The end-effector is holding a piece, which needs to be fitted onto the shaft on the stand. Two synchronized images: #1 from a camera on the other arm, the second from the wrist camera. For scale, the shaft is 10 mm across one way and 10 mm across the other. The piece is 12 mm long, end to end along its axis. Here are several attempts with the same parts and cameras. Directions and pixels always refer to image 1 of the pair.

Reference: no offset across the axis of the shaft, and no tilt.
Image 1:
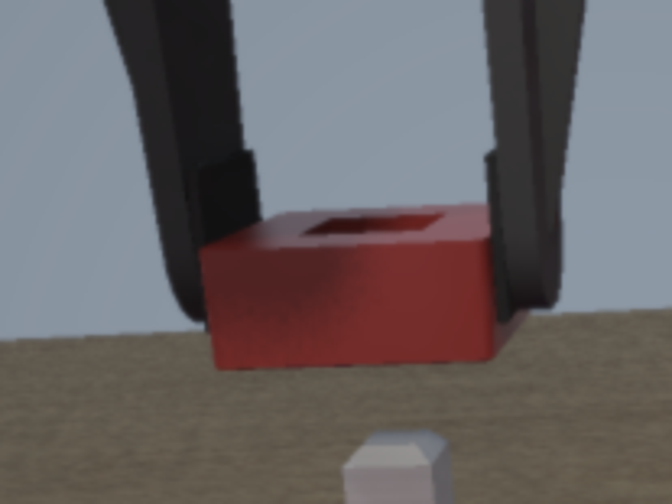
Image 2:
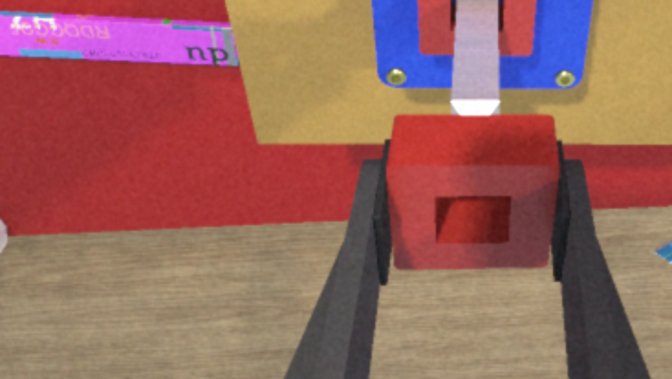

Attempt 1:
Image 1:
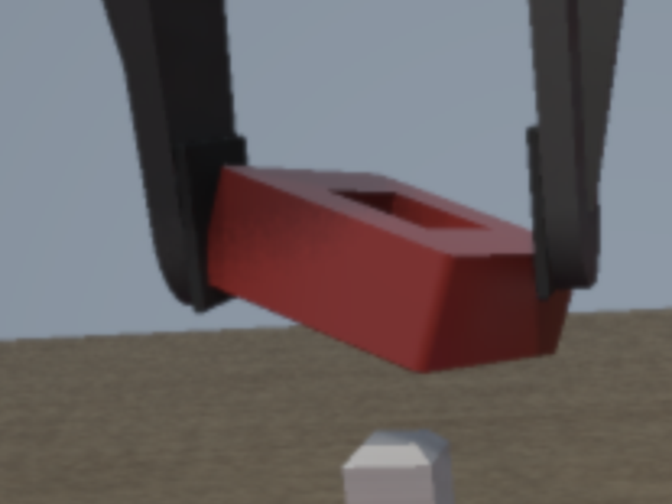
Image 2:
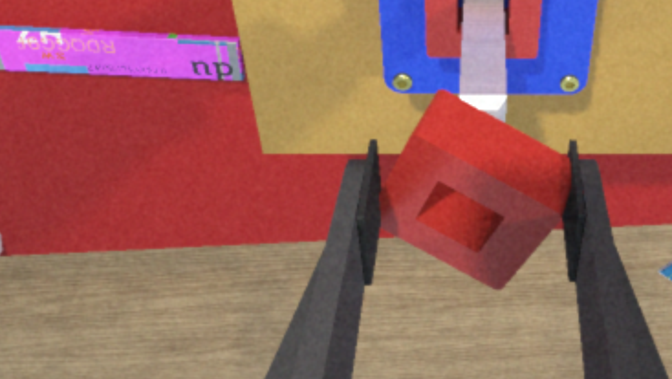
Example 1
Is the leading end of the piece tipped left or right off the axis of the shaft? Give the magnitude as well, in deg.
19° left
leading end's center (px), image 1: (383, 319)
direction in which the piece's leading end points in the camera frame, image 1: [-0.28, 0.92, 0.28]
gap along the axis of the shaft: 14 mm

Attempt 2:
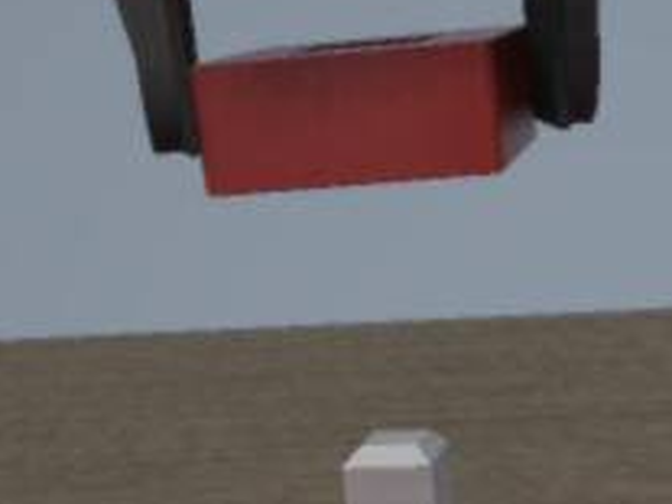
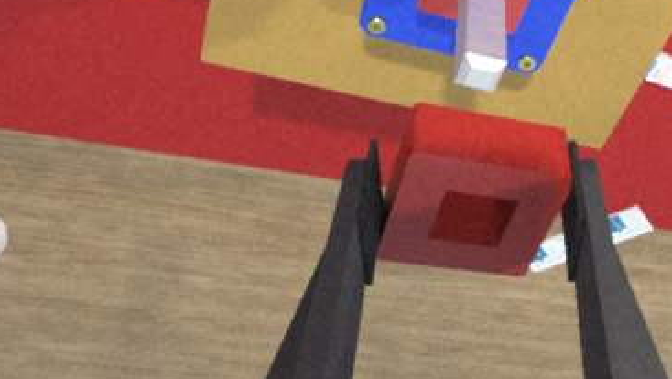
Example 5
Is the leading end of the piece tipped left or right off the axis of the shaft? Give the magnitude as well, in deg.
2° right
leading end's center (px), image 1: (383, 165)
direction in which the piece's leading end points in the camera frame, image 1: [0.09, 0.95, 0.31]
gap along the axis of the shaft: 31 mm

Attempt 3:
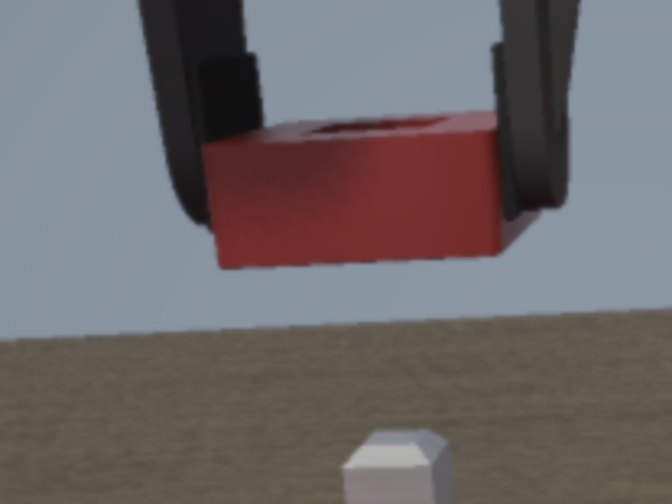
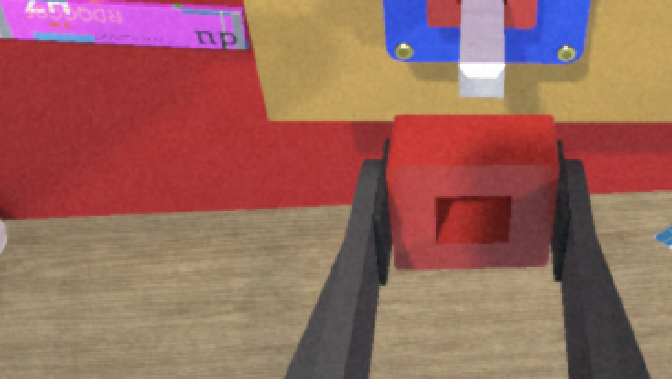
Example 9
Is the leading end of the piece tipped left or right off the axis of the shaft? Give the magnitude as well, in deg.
0°
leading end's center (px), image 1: (390, 241)
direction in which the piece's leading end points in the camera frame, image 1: [0.06, 0.96, 0.29]
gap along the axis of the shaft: 22 mm

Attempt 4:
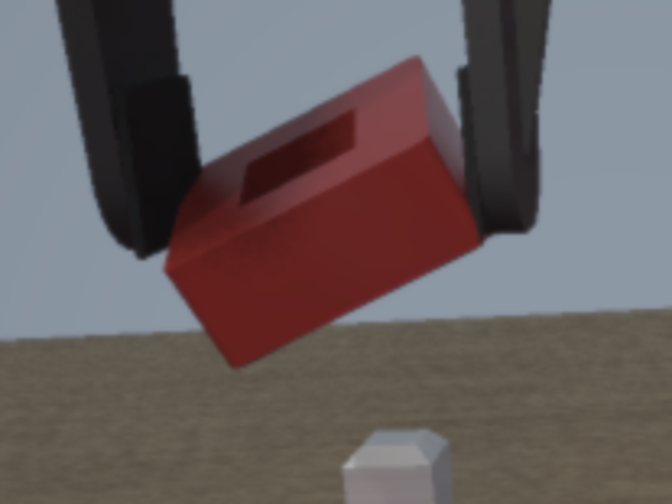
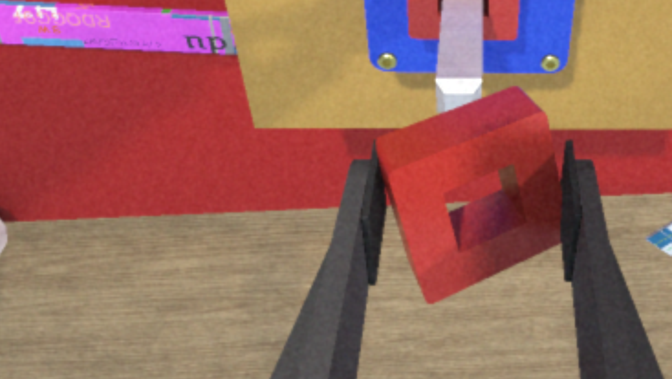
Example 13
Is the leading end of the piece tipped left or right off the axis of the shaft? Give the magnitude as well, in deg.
24° right
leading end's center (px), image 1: (358, 254)
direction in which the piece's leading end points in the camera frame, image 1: [0.42, 0.75, 0.51]
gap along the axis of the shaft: 21 mm

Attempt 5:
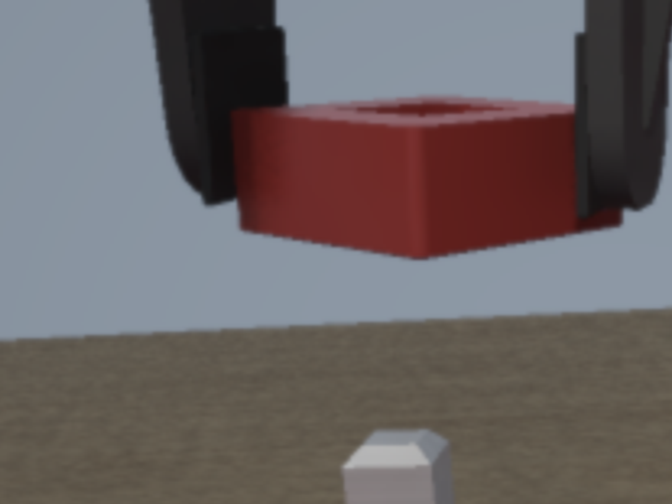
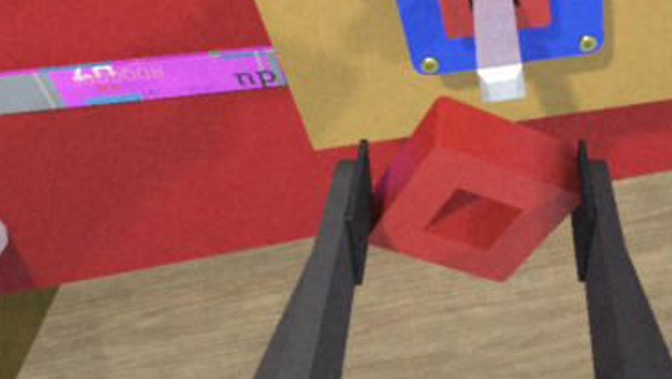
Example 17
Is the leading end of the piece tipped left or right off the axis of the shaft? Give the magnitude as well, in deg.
3° left
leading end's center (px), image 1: (432, 228)
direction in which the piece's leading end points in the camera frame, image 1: [0.00, 0.96, 0.29]
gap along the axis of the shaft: 24 mm
